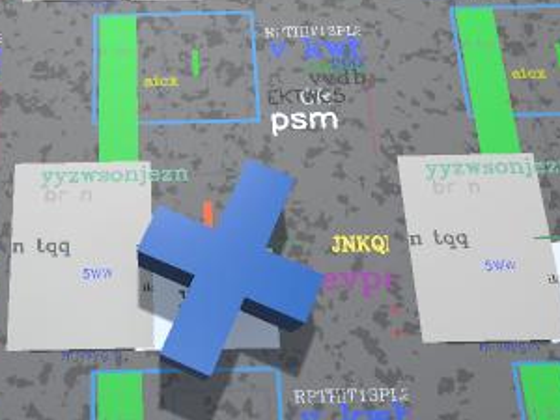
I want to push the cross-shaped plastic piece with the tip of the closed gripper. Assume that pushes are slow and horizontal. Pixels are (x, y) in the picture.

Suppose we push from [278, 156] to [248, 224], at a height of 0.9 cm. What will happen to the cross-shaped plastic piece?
It slides along with almost no turn.

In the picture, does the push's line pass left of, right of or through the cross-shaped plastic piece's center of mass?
Through it

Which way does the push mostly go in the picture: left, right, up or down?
down
